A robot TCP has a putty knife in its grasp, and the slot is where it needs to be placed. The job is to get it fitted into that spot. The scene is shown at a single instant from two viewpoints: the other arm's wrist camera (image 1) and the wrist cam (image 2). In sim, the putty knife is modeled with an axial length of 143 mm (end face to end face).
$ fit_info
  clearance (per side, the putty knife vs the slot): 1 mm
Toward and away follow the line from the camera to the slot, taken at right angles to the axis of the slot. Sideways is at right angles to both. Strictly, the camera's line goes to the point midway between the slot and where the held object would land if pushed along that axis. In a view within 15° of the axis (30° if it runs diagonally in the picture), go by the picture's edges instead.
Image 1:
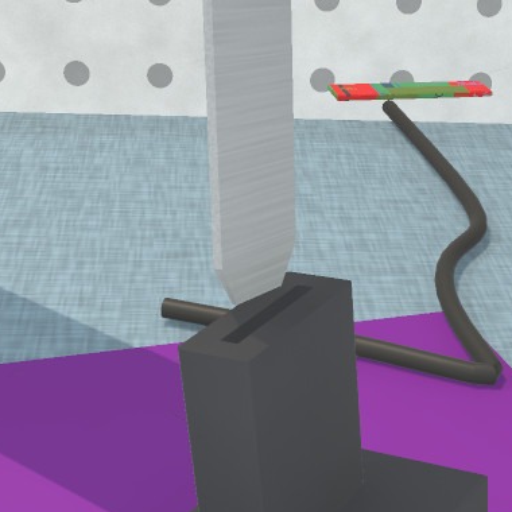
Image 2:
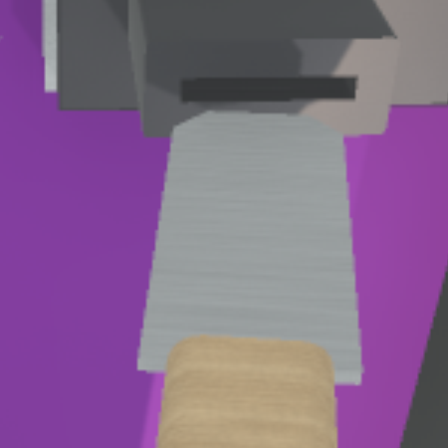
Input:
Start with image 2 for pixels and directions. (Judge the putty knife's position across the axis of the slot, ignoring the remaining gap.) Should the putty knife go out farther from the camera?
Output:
No
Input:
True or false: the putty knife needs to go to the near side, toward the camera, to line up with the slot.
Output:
True
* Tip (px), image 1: [257, 294]
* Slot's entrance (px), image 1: [268, 312]
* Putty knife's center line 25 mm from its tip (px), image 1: [253, 165]
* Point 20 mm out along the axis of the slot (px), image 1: [259, 213]
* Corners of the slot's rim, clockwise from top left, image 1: [219, 340], [297, 284], [313, 287], [237, 343]
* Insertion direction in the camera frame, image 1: [0.06, 0.90, 0.43]
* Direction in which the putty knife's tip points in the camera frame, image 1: [0.01, 0.95, 0.31]
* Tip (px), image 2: [257, 115]
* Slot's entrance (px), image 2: [268, 89]
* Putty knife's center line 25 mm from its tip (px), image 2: [255, 184]
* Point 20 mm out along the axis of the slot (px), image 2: [286, 139]
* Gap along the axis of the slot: 0.3 cm
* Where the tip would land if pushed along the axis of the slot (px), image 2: [255, 109]
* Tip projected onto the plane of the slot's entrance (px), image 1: [258, 307]
